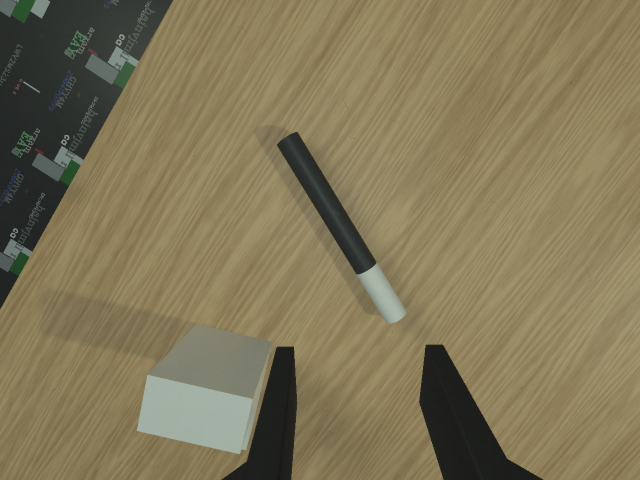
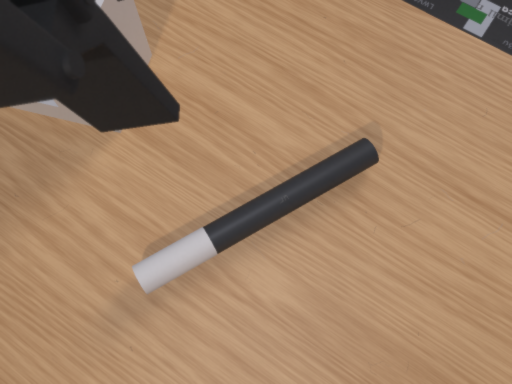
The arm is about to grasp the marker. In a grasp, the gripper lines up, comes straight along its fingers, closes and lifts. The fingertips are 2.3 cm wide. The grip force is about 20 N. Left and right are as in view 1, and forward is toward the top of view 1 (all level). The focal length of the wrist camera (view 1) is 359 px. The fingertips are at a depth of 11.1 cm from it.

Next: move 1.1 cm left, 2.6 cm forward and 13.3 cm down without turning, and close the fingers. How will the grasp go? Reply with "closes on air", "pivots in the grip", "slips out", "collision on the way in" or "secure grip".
collision on the way in

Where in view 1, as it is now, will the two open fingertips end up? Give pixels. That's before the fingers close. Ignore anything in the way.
(293, 238) and (352, 237)

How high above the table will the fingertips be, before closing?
0.9 cm
